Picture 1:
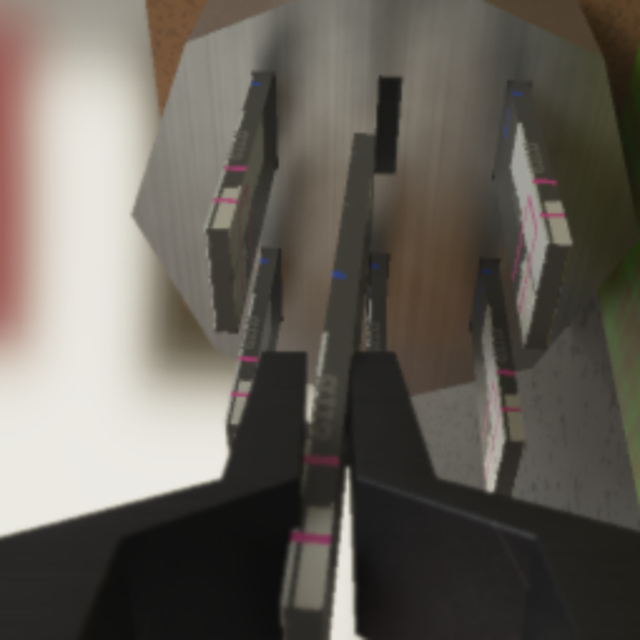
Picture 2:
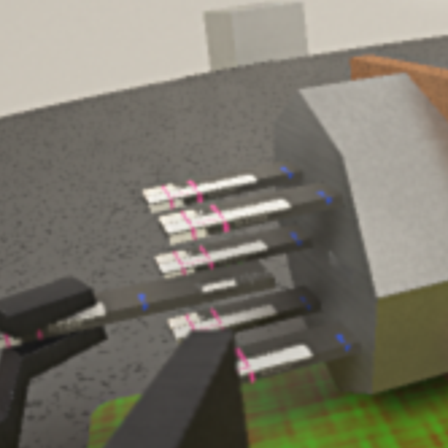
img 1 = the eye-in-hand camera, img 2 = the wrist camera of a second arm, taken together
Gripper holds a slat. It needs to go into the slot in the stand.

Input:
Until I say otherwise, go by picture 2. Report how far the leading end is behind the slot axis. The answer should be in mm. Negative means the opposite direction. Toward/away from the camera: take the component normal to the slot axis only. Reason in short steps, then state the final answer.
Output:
Picture 2: leading end at [266, 273], slot at [340, 266]
Picture 1: leading end at [363, 185], slot at [387, 127]
Let g be the gap along the axis, d the offset away from picture 2's camera, and s the offset downward in picture 2
s ≈ -3.4 mm
In picture 2 it looks 22.8 mm out along the axis: 0.96 g + 0.28 d = 22.8
In picture 1 it looks 10.0 mm out along the axis: 0.45 g + 0.85 d - 0.28 s = 10.0
Solving: g = 24.4 mm, d = -2.3 mm
So: -2.3
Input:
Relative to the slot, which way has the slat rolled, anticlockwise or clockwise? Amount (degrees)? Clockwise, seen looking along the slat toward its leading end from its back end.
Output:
anticlockwise, 1 degree
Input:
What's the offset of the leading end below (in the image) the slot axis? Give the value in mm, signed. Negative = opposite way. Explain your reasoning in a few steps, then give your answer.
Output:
Leading end at [266, 273], slot at [340, 266]
Gap along the axis ≈ 24.4 mm
Pushed straight in, it lands at [340, 256]
Its miss has a component of 10.6 px toward the top of the picture
Scale that way ≈ 3.14 px/mm
Offset = 10.6 / 3.14 = 3.4 mm
So: -3.4
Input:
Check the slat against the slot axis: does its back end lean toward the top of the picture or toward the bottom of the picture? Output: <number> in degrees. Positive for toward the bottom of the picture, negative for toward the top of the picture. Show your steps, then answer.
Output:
Leading end at [266, 273]
50 mm back along its center line: [108, 306]
If it were straight, that would be at [109, 311]
The difference has a component of 5.0 px toward the top of the picture
At about 3.36 px/mm, that's 5.0 / 3.36 = 1.5 mm
Its back end leans asin(1.5 / 50) = 2° that way, so its leading end points toward the bottom of the picture
So: -2
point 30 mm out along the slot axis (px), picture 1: [385, 208]
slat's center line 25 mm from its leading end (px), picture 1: [352, 269]
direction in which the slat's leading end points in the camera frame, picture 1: [0.10, -0.65, 0.76]
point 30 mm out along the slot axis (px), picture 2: [251, 288]
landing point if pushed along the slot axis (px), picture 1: [367, 121]
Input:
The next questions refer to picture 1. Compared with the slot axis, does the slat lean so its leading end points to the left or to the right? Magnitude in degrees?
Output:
right, 2 degrees
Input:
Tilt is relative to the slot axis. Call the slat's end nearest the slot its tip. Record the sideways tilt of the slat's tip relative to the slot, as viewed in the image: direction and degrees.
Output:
Right, 2°
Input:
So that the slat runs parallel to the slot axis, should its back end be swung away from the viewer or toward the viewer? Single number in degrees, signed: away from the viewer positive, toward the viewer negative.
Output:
0
